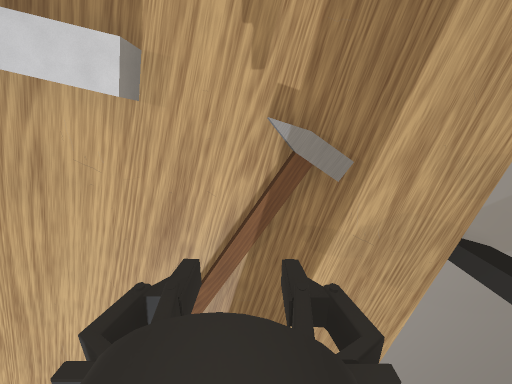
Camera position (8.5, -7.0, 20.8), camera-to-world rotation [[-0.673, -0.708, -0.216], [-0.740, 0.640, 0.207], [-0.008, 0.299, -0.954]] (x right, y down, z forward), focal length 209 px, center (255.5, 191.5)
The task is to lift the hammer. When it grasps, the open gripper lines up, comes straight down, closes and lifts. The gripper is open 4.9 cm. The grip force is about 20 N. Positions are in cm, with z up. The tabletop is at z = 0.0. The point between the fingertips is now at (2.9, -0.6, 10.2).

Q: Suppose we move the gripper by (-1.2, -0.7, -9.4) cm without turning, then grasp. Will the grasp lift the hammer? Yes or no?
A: Yes

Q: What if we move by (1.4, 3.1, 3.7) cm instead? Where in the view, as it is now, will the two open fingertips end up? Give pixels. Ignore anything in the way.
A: (110, 344) and (217, 345)

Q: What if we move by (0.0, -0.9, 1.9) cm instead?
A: (203, 285) and (298, 286)
